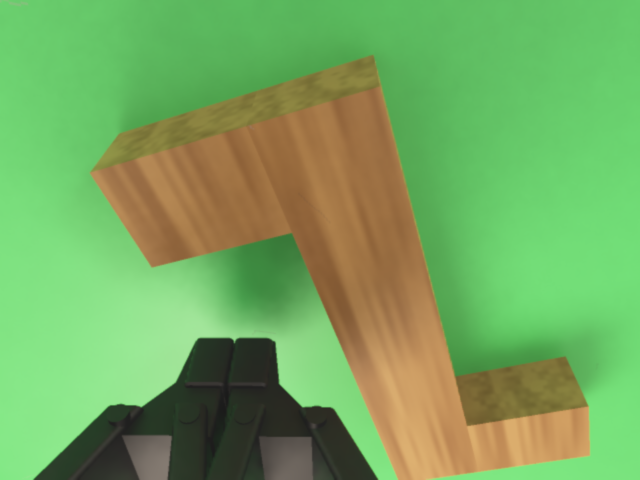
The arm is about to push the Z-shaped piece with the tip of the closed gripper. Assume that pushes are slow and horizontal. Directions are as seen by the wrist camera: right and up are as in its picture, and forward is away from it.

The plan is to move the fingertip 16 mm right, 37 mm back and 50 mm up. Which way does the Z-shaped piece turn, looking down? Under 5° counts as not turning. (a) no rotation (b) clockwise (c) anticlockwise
b

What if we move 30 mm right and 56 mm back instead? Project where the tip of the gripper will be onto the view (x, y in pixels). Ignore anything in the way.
(375, 453)
